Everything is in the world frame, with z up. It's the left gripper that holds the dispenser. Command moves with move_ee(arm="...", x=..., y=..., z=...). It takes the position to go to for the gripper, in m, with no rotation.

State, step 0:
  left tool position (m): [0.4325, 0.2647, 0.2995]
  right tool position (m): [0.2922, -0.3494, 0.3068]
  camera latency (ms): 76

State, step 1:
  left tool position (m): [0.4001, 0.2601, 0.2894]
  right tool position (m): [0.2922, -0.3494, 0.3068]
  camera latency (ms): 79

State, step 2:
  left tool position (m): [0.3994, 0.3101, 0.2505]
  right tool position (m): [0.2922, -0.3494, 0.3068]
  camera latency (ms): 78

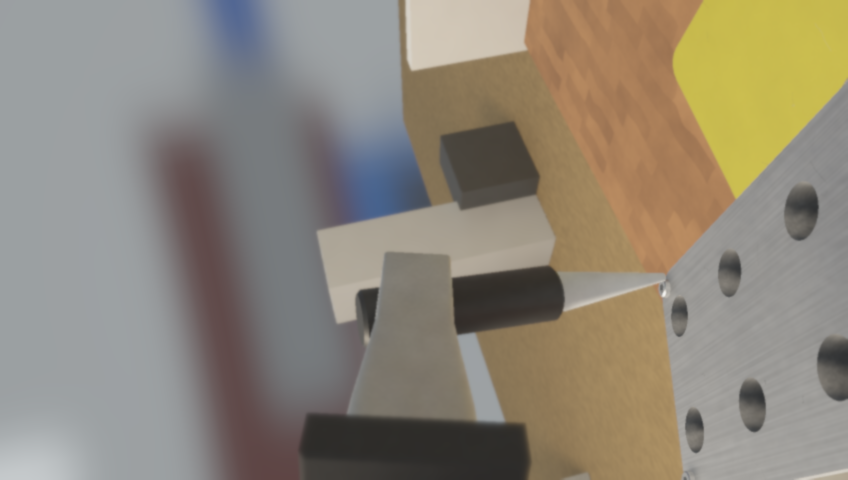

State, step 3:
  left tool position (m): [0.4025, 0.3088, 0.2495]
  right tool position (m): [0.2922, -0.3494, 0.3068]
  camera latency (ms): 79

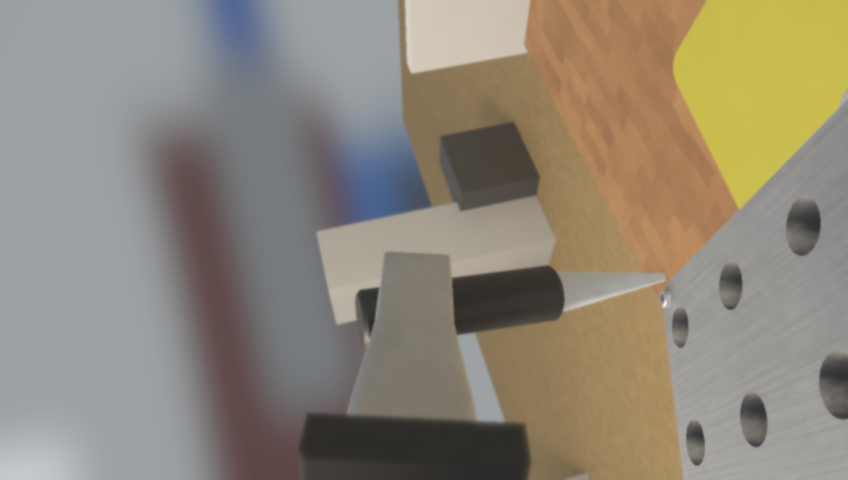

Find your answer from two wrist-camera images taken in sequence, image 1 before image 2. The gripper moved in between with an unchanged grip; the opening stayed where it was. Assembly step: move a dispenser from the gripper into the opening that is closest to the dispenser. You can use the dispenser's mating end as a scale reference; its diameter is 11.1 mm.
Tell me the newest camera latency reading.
79 ms
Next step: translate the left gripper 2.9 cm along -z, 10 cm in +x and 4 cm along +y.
move_ee(arm="left", x=0.5025, y=0.3488, z=0.2205)
